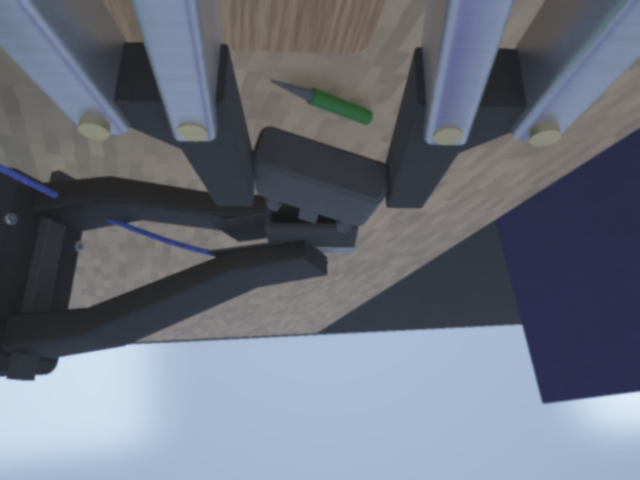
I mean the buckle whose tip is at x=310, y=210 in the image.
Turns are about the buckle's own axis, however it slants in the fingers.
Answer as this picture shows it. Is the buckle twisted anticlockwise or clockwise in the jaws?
Clockwise
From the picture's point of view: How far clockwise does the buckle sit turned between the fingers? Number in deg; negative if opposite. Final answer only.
16
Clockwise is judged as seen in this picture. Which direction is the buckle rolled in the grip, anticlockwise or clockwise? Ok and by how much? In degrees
Clockwise, 16°
